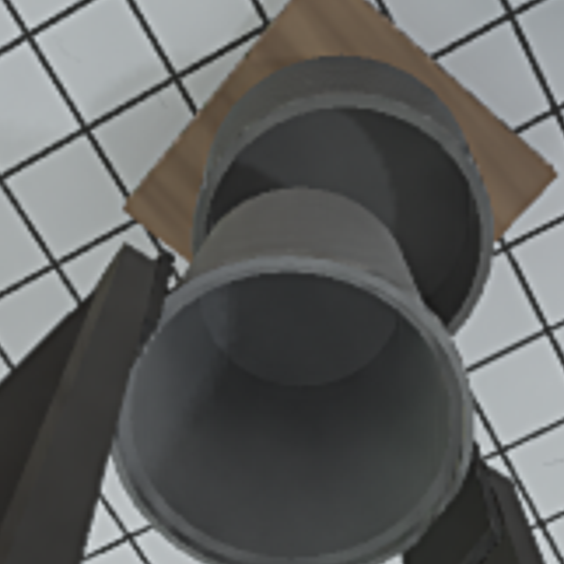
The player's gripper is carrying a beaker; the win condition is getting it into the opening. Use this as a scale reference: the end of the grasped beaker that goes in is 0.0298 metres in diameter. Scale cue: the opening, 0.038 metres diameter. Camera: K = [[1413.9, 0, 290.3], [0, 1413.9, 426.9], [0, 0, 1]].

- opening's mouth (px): [342, 245]
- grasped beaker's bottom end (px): [300, 292]
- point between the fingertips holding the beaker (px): [290, 395]
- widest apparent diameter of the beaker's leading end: 216 px
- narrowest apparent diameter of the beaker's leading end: 200 px
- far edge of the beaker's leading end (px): [304, 389]
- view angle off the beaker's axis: 22°
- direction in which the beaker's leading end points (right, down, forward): [0.04, -0.46, 0.89]
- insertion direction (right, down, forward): [0.01, -0.43, 0.91]
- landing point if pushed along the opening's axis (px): [300, 287]
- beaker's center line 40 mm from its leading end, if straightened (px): [298, 413]
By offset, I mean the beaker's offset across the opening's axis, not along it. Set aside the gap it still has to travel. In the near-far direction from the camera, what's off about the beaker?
It's too far from the camera.
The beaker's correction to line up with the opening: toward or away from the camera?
Toward
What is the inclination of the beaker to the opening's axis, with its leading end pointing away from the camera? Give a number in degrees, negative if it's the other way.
-2
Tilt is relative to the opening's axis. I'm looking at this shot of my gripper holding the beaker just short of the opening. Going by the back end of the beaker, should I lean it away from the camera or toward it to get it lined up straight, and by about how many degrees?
Toward the camera, 2°
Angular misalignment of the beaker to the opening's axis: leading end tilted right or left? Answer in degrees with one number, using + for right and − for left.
1
